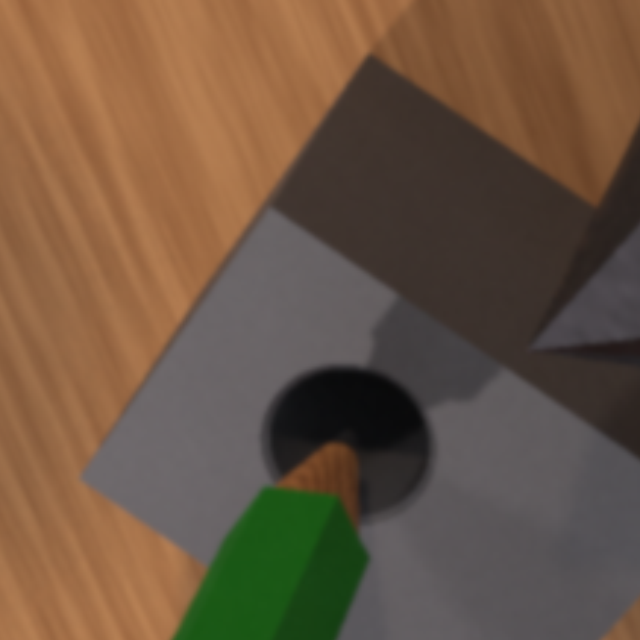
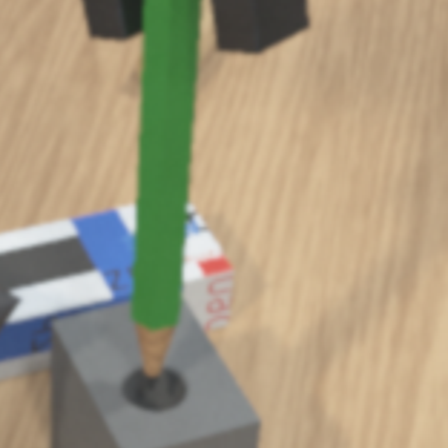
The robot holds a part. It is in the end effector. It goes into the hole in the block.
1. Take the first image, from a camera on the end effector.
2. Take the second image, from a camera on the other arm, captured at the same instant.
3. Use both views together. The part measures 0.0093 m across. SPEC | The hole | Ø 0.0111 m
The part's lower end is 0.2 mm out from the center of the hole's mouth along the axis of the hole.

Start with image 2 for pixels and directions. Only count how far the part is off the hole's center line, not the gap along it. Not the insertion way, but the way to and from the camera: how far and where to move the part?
0.6 mm farther from the camera
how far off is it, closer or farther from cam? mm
closer, 0.6 mm
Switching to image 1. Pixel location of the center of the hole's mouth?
[347, 446]
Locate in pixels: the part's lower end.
[349, 436]
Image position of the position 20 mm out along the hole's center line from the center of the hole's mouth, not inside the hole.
[288, 572]
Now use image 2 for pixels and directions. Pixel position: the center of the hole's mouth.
[154, 386]
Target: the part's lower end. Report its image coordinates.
[151, 388]
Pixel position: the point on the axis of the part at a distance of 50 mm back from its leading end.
[164, 161]
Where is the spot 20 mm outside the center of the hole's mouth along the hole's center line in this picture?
[160, 302]
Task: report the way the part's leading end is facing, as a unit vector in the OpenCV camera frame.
[0.02, 0.74, 0.67]
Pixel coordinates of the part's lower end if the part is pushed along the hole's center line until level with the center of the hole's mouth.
[151, 389]
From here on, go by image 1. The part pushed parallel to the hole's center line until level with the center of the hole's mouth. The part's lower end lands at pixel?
[349, 435]
